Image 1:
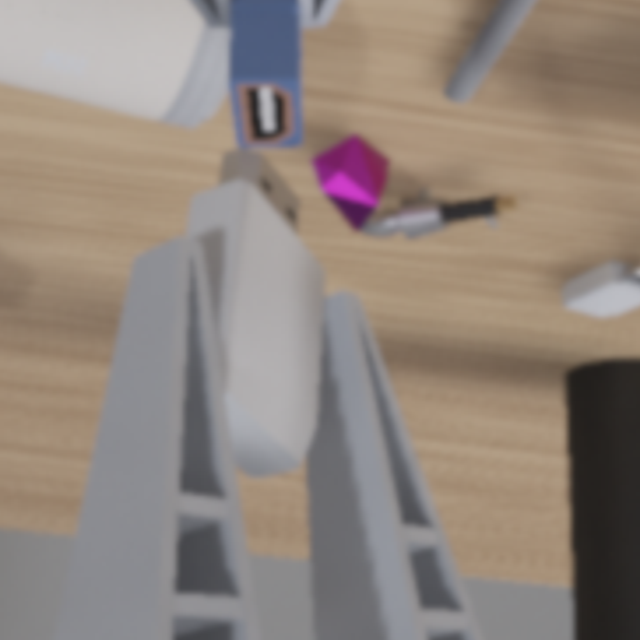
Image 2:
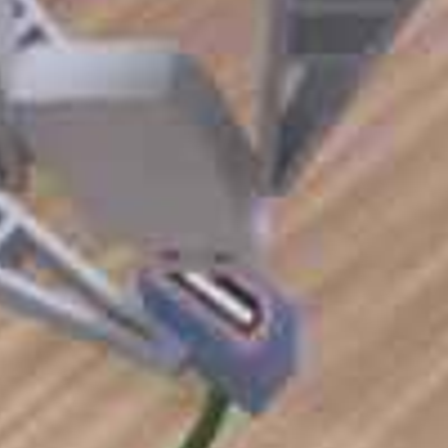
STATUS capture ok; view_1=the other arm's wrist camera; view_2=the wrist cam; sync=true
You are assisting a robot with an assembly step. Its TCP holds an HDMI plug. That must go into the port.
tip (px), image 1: (266, 180)
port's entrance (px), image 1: (267, 114)
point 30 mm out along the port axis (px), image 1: (265, 333)
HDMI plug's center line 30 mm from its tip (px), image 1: (244, 379)
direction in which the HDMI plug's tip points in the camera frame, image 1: [0.07, -0.68, 0.73]
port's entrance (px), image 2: (215, 290)
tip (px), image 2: (210, 258)
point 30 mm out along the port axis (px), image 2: (199, 181)
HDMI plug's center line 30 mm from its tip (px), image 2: (118, 111)
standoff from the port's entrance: 9.6 mm
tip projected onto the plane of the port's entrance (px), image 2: (214, 289)
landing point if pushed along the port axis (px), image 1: (267, 114)
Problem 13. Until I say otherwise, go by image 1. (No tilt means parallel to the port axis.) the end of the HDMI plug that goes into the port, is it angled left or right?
right
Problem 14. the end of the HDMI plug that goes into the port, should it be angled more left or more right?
left
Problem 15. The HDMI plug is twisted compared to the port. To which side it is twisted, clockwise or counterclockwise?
Counterclockwise
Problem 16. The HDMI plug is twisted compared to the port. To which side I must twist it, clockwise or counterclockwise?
Clockwise
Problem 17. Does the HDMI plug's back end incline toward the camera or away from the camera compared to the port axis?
toward
